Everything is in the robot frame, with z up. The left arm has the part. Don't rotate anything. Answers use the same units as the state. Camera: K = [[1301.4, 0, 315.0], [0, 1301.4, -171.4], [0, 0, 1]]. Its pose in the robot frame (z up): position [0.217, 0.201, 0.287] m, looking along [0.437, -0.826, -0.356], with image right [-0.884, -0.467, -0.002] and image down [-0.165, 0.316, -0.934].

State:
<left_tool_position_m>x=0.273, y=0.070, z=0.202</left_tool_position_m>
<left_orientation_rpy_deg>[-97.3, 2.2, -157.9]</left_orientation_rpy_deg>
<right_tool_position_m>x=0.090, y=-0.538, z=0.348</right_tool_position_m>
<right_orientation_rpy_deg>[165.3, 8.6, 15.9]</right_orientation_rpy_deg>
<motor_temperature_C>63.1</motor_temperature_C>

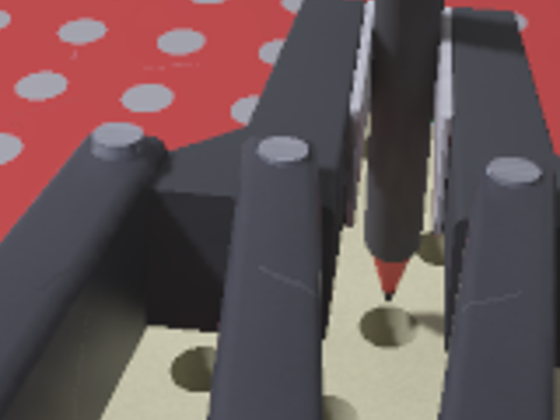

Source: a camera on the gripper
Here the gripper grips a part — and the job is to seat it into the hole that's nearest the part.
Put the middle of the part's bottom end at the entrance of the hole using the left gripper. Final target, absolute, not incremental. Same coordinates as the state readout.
x=0.272, y=0.072, z=0.199

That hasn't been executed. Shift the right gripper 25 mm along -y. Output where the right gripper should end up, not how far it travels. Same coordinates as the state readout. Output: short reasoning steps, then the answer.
Now at x=0.090, y=-0.538, z=0.348
Move by x=0.000, y=-0.025, z=0.000
x: 0.090 + 0.000 = 0.090
y: -0.538 - 0.025 = -0.563
z: 0.348 + 0.000 = 0.348
=> x=0.090, y=-0.563, z=0.348

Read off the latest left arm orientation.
[-97.3, 2.2, -157.9]
